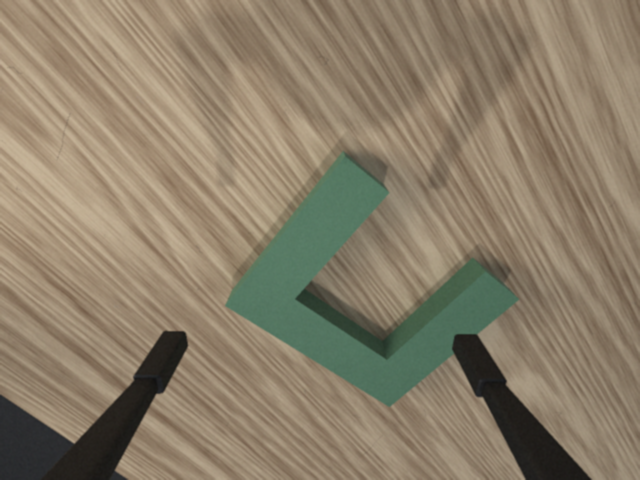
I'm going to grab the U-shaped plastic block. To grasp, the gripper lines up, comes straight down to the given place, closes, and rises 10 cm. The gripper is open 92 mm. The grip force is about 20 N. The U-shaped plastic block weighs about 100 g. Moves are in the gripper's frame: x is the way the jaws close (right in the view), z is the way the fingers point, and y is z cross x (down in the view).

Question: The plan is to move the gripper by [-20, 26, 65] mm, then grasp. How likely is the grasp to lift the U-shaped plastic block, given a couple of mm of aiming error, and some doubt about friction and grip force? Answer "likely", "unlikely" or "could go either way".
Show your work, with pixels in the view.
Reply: Open fingertips: [200, 297] and [366, 299]
Their height above the table: 6 mm
Way in: clear.
The fingers overlap it by 10 mm from their tips.
Width at the pads: 48 mm
Once gripped, the pads press on it about 20° from head-on.
Weight: about 100 g
Center of mass: [358, 305], 47 mm horizontally from the middle of where it's gripped
The pads can hold that.
Answer: likely
